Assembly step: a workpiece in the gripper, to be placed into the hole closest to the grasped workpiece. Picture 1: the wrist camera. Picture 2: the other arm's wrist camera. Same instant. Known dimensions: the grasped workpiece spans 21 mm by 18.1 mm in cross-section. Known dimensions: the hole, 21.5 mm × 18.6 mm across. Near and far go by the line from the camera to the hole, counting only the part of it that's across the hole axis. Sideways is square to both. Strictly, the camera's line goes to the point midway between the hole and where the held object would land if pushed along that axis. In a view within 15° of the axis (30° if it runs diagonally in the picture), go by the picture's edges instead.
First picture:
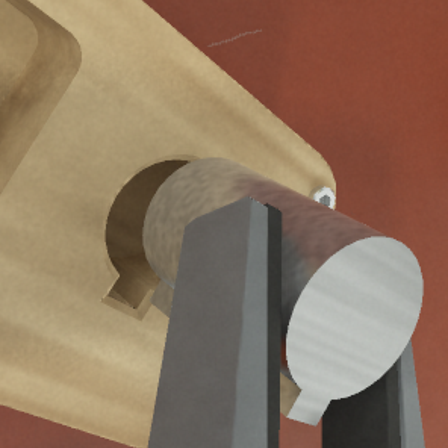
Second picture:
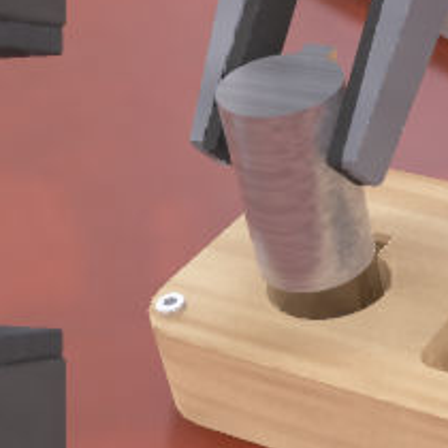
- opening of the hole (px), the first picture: (173, 229)
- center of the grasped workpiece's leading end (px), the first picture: (207, 225)
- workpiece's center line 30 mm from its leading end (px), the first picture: (356, 319)
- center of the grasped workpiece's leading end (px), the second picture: (316, 255)
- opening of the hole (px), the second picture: (331, 278)
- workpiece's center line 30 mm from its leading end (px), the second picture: (280, 86)
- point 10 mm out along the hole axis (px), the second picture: (321, 226)
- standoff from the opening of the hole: 6.5 mm
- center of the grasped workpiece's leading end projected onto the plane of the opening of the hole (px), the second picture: (323, 288)
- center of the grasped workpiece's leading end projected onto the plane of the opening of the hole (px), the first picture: (182, 210)

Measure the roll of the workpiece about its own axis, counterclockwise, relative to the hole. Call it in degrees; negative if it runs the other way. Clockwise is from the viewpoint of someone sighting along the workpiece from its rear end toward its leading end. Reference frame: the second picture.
5

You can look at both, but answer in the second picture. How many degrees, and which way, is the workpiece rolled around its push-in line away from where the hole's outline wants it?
5° counterclockwise.

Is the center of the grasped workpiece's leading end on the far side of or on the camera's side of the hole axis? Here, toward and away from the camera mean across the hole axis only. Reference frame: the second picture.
camera's side

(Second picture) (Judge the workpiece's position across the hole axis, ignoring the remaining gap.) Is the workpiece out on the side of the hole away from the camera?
No

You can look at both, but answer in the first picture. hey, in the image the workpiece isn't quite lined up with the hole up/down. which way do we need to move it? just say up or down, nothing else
down
